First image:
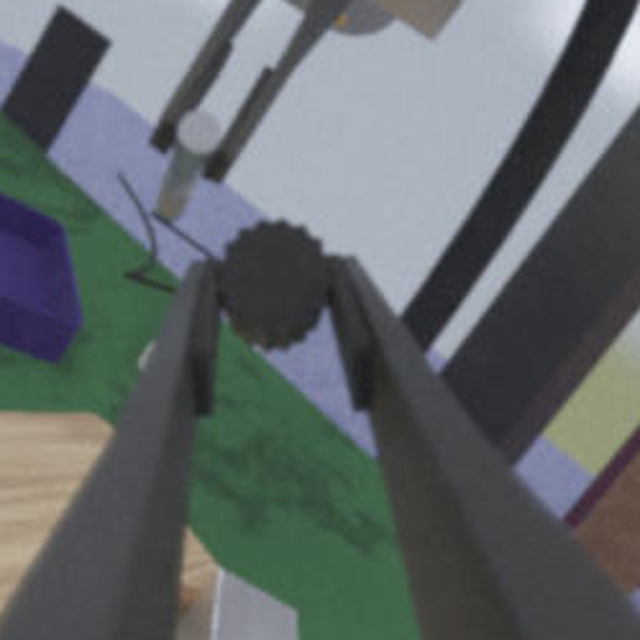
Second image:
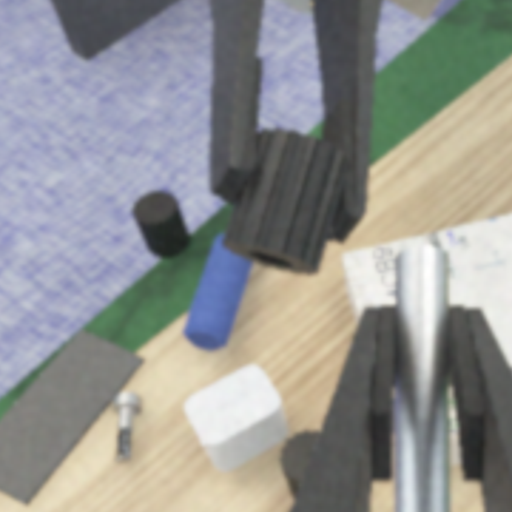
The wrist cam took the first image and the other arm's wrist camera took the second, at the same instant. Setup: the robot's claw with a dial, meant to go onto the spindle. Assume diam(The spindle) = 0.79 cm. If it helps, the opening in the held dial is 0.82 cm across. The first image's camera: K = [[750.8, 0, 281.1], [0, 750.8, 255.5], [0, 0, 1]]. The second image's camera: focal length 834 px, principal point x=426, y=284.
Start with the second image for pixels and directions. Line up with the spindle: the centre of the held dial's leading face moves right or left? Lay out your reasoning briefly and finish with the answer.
Leading end at x=270, y=259, spindle at x=422, y=255
Gap along the axis ≈ 6.6 mm
Pushed straight on, it lands at x=268, y=295
Its miss has a component of 152.0 px left
Scale that way ≈ 6.24 px/mm
Offset = 152.0 / 6.24 = 24.4 mm
=> right

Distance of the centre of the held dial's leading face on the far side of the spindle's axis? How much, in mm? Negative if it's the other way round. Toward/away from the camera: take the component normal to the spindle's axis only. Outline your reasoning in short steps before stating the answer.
The second image: leading end at x=270, y=259, spindle at x=422, y=255
The first image: leading end at x=273, y=303, spindle at x=200, y=131
Let g be the gap along the axis, d the offset away from the second image's camera, and s the offset to the right in the second image
s ≈ -24.4 mm
In the second image it looks -0.7 mm out along the axis: 0.94 g - 0.33 d - 0.03 s = -0.7
In the first image it looks -22.6 mm out along the axis: 0.25 g - 0.97 d + 0.06 s = -22.6
Solving: g = 6.7 mm, d = 23.5 mm
=> 23.5

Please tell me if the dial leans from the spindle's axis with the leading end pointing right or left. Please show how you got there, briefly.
Leading end at x=270, y=259
20 mm back along its center line: x=302, y=154
If it were straight, that would be at x=276, y=155
The difference has a component of 26.7 px right
At about 5.58 px/mm, that's 26.7 / 5.58 = 4.8 mm
Its tail end leans asin(4.8 / 20) = 14° that way, so its leading end points left
=> left

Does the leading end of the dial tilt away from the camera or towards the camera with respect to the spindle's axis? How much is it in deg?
away, 7°
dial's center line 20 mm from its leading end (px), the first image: x=275, y=275
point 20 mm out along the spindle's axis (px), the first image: x=211, y=102
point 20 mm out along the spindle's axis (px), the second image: x=422, y=134
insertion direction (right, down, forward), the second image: [0.00, 0.96, -0.30]
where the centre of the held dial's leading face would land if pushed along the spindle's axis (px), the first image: x=266, y=303
